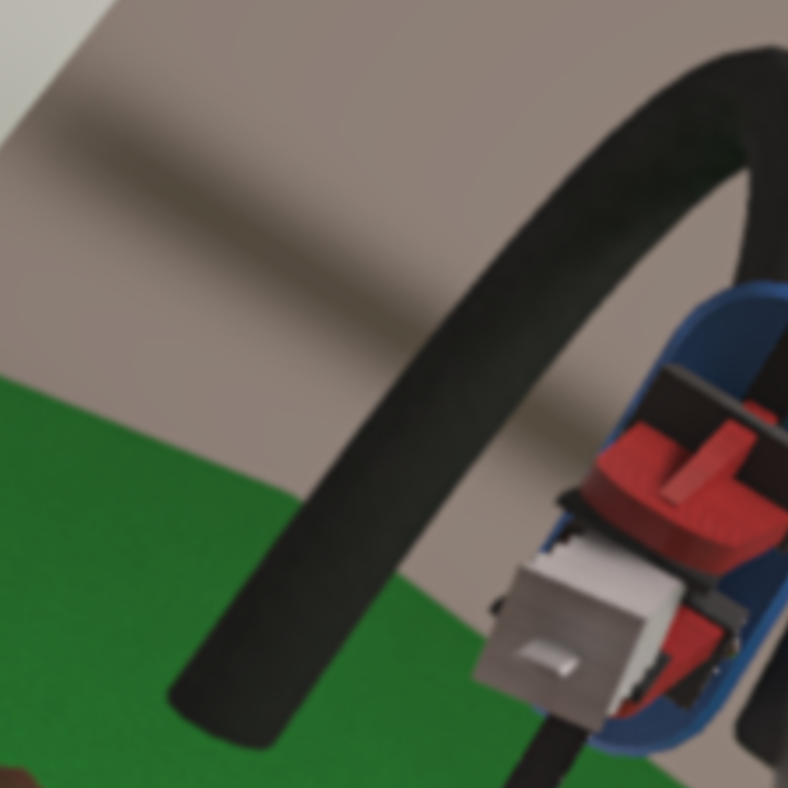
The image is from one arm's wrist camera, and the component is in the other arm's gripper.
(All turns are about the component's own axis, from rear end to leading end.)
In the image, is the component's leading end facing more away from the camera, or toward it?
toward
